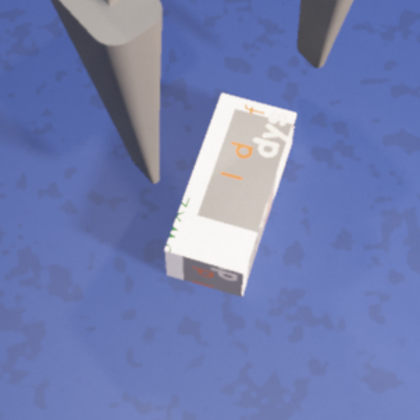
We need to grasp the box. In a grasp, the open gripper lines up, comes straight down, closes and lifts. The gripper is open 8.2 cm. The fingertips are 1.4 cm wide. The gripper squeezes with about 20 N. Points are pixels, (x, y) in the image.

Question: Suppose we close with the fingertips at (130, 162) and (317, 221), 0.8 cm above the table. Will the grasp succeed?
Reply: Yes
